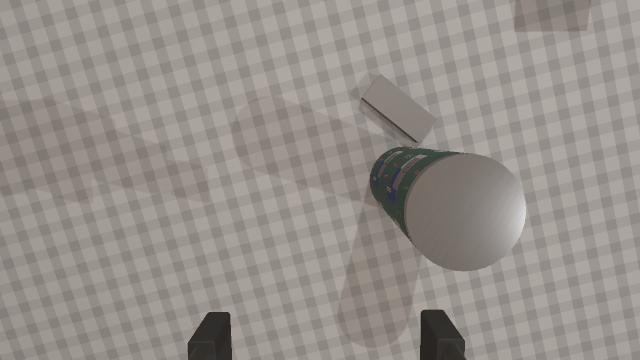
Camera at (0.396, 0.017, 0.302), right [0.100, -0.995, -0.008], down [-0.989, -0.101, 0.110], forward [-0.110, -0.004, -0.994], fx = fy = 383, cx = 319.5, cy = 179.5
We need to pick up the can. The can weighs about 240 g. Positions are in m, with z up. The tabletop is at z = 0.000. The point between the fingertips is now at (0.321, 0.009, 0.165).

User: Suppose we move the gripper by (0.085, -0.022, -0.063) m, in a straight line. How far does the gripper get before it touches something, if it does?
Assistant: About 0.052 m

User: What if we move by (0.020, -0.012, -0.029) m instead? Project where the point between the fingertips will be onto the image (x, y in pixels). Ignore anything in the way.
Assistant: (355, 265)

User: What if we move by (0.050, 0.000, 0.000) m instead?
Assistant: (339, 209)

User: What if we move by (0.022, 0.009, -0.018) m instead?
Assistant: (309, 264)
